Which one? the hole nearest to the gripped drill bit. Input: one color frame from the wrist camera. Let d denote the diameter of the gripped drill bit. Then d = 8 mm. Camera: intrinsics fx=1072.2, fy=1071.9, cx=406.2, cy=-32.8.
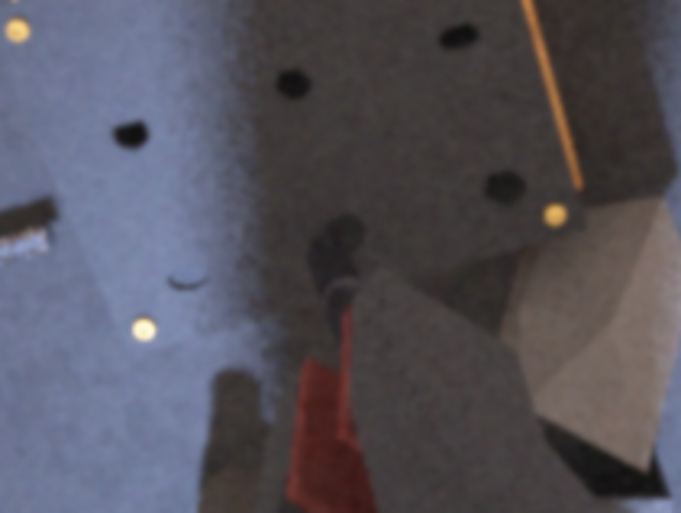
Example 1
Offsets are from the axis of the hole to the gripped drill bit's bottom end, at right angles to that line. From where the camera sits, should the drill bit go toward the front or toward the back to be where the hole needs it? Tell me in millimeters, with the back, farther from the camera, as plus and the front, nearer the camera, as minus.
-2.1 mm
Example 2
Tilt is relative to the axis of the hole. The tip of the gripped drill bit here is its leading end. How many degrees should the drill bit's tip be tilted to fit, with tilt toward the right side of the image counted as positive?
8.0°
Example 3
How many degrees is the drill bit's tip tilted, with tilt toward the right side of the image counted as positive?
-8.0°
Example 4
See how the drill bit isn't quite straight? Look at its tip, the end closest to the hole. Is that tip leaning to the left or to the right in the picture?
Left
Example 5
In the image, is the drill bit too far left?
Yes
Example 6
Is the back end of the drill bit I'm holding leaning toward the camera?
Yes.
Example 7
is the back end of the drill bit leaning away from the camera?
no
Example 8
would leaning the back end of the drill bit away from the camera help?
yes
